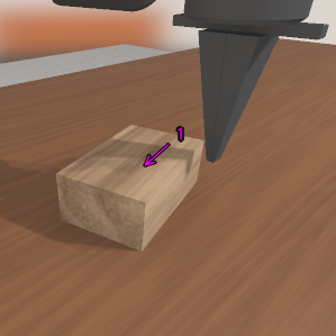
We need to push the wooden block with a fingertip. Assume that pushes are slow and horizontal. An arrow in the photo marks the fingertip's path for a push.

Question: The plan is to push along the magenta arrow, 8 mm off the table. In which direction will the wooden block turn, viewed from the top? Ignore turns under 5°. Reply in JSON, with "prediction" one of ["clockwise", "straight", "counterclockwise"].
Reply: {"prediction": "straight"}
